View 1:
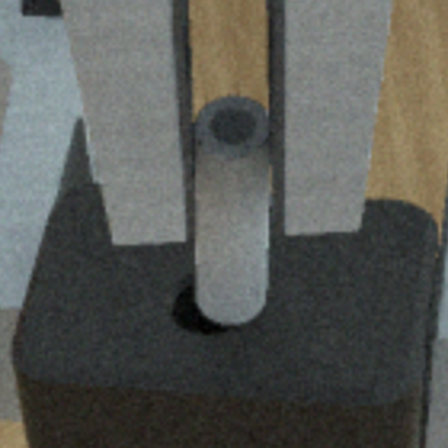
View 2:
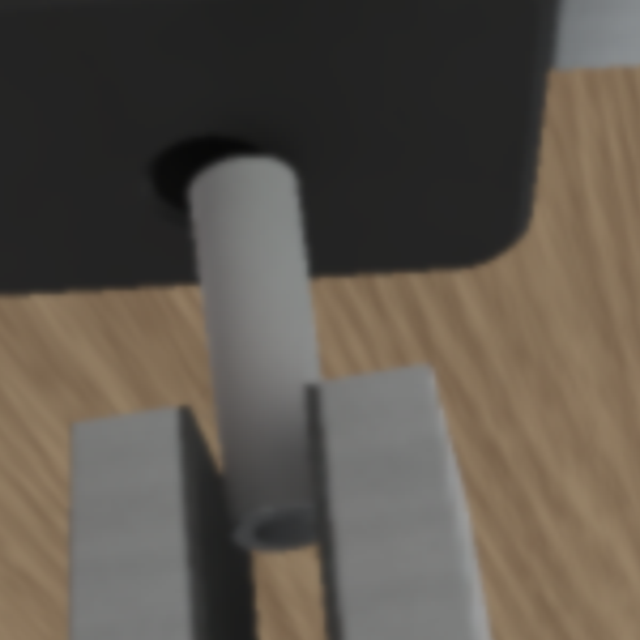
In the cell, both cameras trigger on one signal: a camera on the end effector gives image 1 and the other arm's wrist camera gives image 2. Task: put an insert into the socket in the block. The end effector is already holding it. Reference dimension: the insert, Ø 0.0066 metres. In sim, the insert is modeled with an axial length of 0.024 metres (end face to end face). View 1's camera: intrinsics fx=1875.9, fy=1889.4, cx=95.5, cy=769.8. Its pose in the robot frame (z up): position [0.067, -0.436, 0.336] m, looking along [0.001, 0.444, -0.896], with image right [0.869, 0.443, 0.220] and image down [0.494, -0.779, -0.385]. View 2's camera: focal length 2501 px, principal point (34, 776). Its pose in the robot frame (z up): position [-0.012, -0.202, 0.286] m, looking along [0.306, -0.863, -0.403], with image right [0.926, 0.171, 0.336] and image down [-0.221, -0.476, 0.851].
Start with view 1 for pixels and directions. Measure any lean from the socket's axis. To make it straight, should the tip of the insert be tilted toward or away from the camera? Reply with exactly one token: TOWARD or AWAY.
TOWARD
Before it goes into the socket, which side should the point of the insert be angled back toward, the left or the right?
It should be angled back toward the right.
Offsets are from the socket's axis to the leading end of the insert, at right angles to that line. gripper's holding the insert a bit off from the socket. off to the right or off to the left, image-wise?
to the right
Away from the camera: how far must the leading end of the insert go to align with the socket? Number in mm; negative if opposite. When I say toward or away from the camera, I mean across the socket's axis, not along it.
0
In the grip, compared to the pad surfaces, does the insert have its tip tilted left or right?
left
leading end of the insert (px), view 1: (231, 294)
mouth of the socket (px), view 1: (209, 301)
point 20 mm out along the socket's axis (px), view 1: (199, 129)
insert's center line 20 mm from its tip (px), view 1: (232, 153)
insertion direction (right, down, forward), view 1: [0.09, 0.53, 0.84]
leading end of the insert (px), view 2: (242, 187)
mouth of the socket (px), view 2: (209, 183)
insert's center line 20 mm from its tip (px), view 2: (278, 477)
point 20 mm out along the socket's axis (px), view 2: (218, 442)
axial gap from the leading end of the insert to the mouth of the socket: 1 mm
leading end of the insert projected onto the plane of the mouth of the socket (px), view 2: (242, 178)
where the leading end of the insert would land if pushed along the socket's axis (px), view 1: (231, 300)
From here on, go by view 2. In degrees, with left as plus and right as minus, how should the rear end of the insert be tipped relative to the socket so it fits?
+4°
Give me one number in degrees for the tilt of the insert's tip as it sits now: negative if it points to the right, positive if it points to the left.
+4°
